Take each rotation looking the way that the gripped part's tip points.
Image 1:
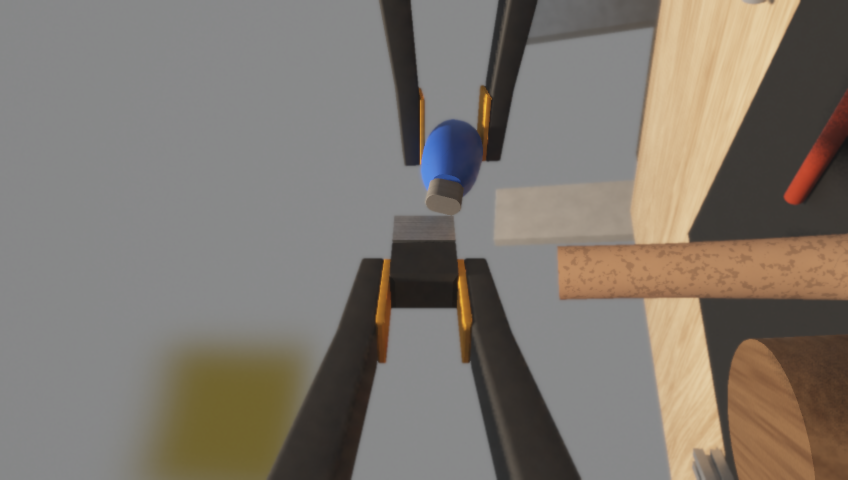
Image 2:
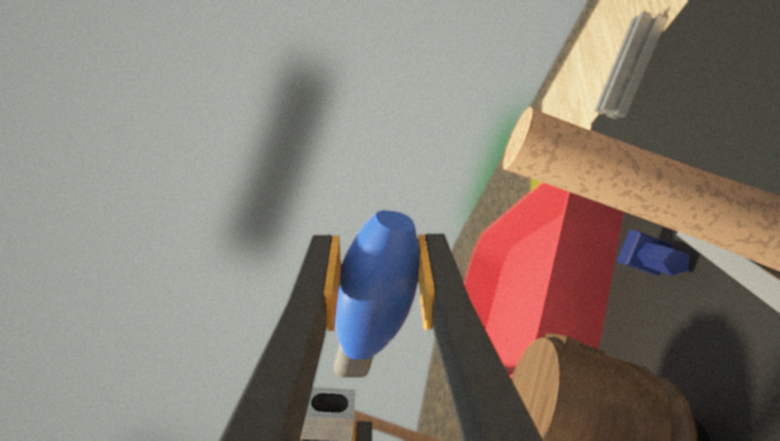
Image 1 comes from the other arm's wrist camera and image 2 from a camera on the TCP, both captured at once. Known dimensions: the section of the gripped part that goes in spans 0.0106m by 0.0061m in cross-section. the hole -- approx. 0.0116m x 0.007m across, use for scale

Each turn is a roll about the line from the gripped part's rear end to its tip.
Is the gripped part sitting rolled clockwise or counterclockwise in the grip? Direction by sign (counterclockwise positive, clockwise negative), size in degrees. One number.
11
